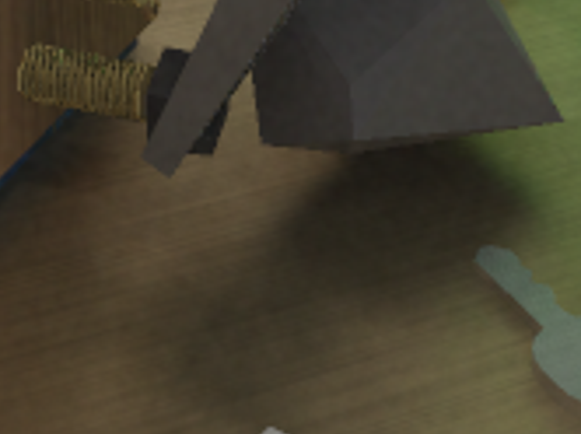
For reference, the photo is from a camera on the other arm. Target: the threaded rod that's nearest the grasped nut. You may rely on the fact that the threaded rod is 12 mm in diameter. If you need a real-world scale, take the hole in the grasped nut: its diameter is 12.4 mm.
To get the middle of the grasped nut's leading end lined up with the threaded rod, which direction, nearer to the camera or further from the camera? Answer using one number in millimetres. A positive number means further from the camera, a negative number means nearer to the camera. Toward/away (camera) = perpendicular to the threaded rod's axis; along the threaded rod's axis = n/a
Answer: 0.1
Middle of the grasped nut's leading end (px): (164, 96)
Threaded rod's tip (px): (149, 93)
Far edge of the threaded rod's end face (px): (159, 95)
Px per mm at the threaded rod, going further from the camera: 1.8
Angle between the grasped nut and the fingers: 61°
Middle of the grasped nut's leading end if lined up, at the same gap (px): (165, 96)
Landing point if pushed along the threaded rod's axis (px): (148, 93)
